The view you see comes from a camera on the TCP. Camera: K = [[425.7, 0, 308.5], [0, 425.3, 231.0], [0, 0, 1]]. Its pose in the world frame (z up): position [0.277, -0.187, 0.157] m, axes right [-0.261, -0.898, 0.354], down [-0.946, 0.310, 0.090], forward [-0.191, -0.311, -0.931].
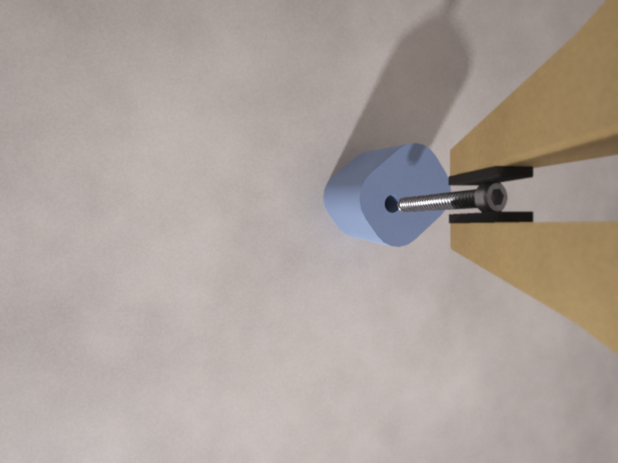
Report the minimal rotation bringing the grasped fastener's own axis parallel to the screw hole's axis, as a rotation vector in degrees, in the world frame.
[-4, -4, 0]

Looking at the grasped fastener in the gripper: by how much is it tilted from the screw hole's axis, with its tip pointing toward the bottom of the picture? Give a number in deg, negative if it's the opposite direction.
5

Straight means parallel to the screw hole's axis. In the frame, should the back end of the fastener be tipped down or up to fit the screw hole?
down

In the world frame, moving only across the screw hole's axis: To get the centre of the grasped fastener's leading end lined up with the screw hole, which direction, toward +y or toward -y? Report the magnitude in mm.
-y, 1.1 mm

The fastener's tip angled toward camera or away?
toward

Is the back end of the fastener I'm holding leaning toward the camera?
No.

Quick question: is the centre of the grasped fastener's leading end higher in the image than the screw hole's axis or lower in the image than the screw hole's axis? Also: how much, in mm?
Lower, 0.1 mm

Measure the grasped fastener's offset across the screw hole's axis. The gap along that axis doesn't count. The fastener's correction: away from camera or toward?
Away from the camera.

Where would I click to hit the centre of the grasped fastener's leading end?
(403, 204)

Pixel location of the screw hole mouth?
(392, 203)

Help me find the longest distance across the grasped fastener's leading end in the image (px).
15 px

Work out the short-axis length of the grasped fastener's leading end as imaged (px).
12 px

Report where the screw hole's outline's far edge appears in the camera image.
(400, 204)

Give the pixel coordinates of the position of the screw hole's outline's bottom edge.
(391, 212)

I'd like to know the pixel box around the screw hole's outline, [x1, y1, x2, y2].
[384, 194, 400, 212]

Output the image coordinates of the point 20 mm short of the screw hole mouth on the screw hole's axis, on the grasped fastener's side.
(428, 205)

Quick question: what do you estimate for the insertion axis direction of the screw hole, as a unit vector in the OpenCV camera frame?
[-0.35, -0.09, 0.93]

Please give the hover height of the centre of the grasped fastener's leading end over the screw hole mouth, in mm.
8.2 mm

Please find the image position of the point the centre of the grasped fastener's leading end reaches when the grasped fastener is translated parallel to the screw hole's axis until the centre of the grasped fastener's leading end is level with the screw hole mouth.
(389, 204)
